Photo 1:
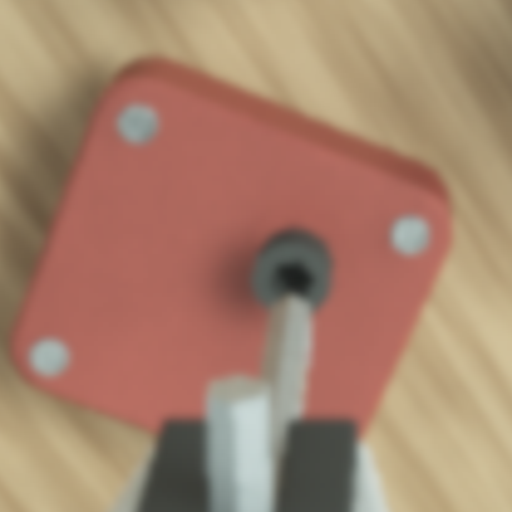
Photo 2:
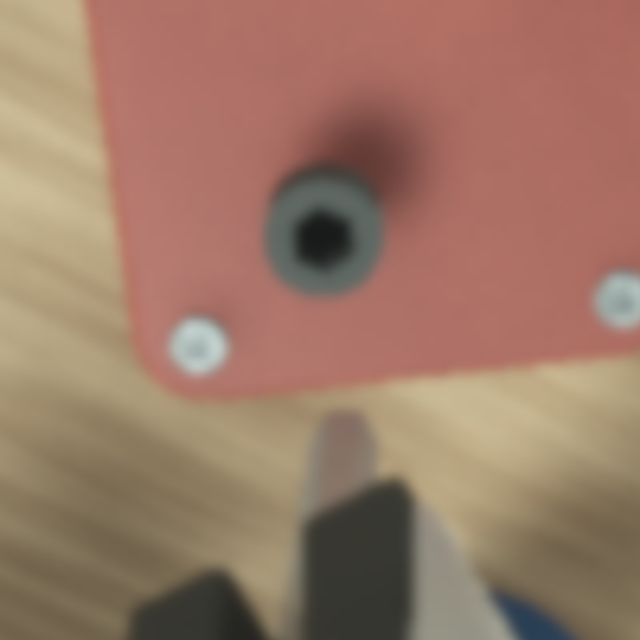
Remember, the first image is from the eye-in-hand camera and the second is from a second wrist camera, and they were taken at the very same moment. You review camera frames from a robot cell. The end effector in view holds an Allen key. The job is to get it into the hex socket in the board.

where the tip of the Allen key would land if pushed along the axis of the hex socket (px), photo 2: (343, 315)
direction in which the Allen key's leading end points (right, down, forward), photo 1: [0.00, -0.47, 0.88]
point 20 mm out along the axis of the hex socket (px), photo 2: (321, 313)
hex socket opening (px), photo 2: (322, 240)
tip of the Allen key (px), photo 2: (344, 437)
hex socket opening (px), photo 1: (292, 281)
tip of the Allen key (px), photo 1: (291, 314)
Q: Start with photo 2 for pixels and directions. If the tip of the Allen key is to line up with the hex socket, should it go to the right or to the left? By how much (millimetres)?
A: 1.6 mm left
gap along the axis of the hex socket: 29.1 mm
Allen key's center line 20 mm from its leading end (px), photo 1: (279, 401)
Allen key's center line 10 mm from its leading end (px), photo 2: (340, 478)
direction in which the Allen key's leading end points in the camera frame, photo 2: [0.03, -0.27, 0.96]
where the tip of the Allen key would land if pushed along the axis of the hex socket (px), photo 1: (304, 232)
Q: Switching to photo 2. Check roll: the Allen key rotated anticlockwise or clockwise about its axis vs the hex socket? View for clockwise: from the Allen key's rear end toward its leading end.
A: anticlockwise
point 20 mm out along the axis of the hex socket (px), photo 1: (282, 339)
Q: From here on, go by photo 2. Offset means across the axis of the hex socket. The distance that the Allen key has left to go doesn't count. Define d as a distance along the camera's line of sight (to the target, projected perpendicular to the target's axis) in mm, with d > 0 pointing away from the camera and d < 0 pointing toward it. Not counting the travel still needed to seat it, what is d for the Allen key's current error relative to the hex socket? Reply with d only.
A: 6.1
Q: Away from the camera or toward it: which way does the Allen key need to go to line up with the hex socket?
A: toward
